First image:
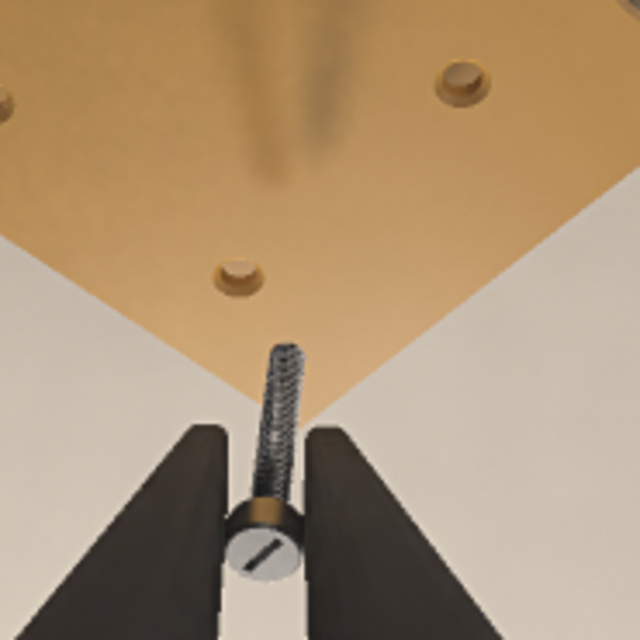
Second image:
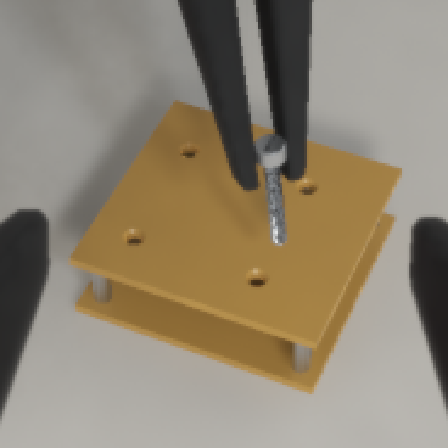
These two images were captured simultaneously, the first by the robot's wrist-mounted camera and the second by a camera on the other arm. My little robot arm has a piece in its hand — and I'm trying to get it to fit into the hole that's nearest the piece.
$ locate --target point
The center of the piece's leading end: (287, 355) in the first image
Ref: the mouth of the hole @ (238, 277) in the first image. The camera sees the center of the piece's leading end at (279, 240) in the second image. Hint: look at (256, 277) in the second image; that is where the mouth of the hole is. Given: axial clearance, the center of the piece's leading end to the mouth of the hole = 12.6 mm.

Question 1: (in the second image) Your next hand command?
Tilt the piece's back end 6° right and 4° towards the camera, pivoting on its tip. Shift the piece 5.2 mm left and 1.8 mm towards the camera. Then guide it straight in.

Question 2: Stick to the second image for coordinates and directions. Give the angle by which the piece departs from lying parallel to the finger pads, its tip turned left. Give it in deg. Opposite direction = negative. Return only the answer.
-4

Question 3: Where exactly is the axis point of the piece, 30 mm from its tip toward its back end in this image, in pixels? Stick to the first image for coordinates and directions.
(263, 546)

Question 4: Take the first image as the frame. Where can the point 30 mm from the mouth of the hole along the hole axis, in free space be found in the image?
(230, 473)

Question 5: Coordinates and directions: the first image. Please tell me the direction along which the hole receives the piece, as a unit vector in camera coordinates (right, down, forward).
[0.02, -0.73, 0.69]

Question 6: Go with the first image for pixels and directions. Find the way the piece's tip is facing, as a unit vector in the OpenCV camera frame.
[0.09, -0.65, 0.76]

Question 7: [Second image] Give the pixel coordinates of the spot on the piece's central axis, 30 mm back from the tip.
(270, 147)

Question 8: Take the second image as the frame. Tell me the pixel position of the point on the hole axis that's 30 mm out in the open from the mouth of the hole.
(258, 196)

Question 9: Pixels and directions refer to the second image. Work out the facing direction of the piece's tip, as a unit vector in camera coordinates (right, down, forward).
[0.10, 0.70, 0.70]

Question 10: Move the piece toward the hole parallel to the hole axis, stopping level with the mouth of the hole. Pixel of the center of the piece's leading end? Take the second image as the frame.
(277, 273)

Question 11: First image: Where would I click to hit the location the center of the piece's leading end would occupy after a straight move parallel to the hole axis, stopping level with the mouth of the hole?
(288, 279)

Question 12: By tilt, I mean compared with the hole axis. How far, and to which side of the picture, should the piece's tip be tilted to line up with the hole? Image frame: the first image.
4° to the left

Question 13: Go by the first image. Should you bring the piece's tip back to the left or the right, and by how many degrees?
The left, 4°

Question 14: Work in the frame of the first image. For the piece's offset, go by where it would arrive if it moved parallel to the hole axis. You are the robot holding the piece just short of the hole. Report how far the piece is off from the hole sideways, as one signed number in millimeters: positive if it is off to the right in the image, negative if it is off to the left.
+5.5 mm

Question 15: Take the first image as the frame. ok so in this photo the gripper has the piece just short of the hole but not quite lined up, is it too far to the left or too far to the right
too far to the right
